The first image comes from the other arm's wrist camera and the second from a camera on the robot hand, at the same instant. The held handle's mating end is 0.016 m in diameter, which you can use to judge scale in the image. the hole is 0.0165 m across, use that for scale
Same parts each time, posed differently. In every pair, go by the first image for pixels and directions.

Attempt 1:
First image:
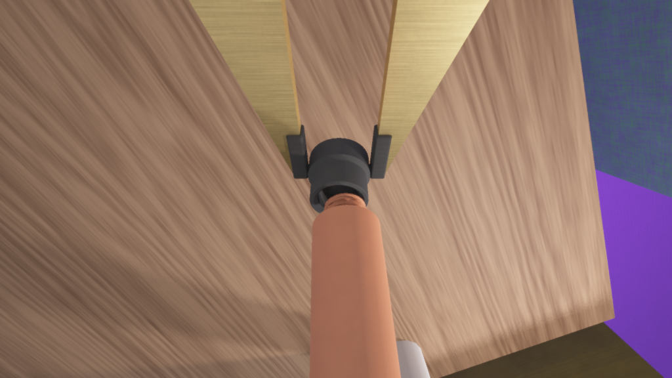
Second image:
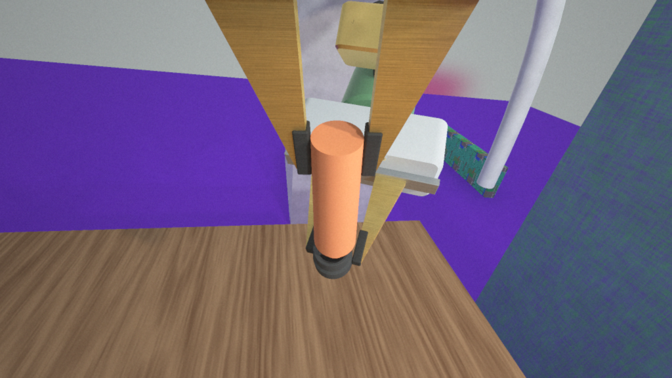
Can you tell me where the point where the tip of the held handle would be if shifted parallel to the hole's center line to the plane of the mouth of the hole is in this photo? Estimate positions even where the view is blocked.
(344, 201)
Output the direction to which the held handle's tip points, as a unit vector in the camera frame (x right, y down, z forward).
[-0.03, -0.68, 0.73]

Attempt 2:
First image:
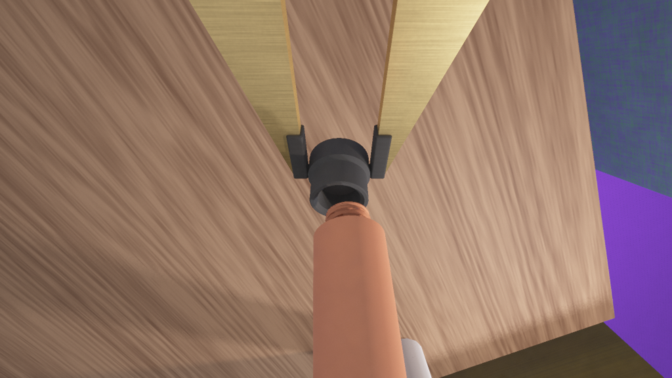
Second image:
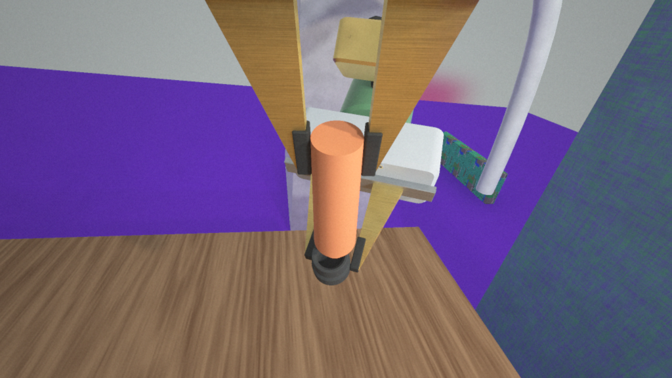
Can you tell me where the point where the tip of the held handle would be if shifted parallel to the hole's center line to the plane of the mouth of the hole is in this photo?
(347, 197)
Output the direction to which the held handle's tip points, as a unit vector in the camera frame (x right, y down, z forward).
[-0.03, -0.70, 0.72]

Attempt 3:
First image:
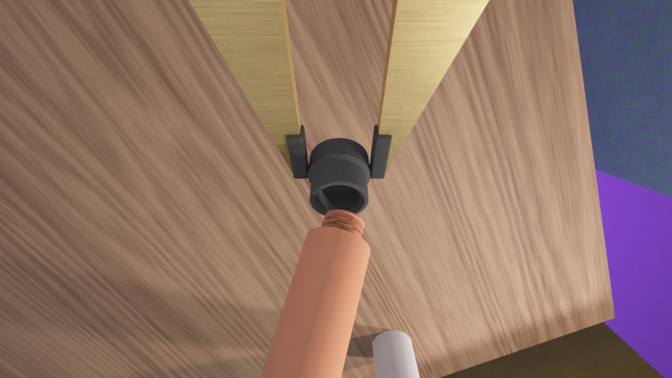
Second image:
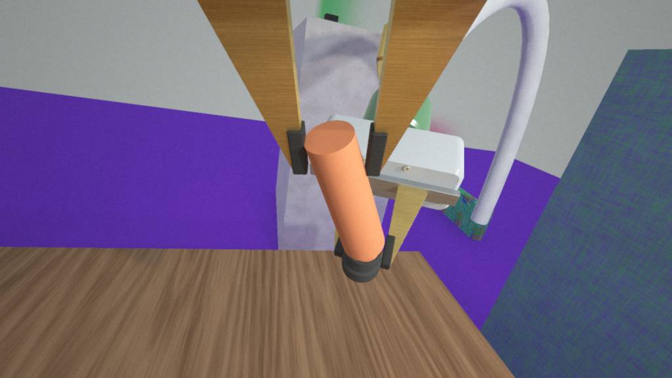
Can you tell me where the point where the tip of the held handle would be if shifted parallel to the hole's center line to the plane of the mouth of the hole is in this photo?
(344, 208)
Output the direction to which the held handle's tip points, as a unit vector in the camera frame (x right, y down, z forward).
[0.25, -0.78, 0.58]

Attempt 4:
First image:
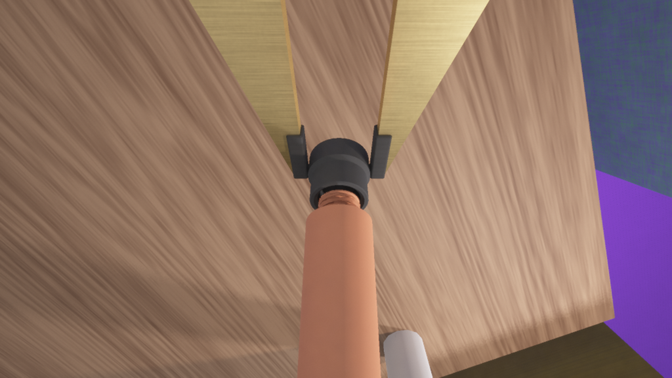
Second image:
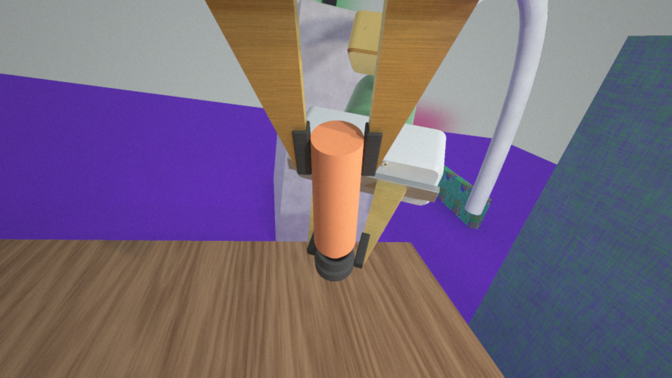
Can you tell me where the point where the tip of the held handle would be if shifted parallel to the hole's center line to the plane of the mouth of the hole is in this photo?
(339, 201)
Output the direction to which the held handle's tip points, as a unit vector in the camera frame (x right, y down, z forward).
[0.00, -0.76, 0.65]
